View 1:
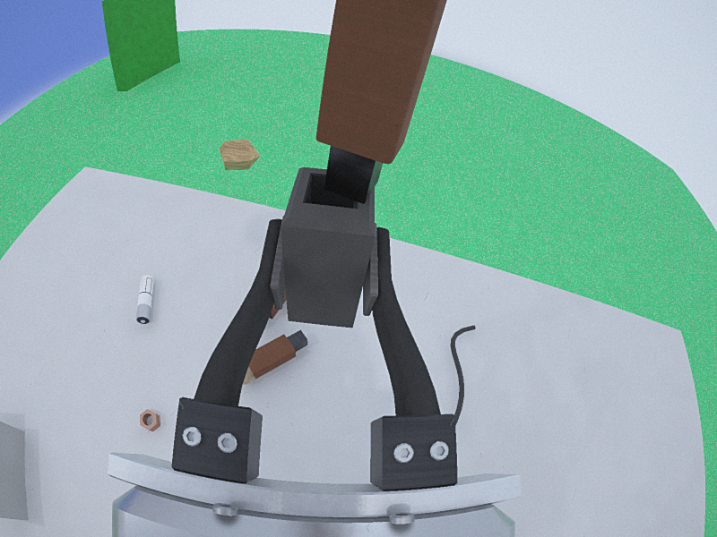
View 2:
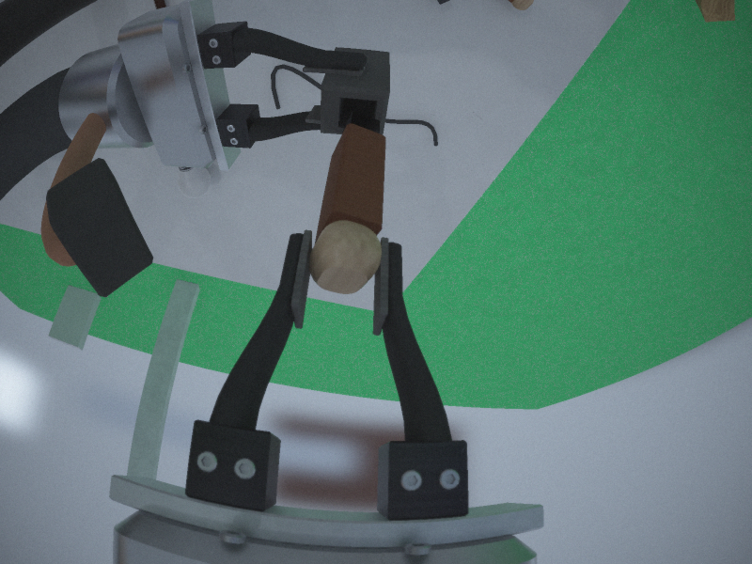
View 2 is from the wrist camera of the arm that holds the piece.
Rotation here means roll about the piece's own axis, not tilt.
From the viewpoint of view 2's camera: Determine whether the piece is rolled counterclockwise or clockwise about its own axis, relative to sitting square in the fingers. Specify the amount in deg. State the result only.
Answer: 17° clockwise
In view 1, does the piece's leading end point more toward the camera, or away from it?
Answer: Away
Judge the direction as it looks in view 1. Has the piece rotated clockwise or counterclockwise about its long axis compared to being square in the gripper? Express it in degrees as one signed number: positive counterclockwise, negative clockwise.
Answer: -17
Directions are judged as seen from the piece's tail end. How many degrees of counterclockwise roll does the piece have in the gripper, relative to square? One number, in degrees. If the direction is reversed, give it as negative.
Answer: -17
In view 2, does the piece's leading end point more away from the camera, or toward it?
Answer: Away
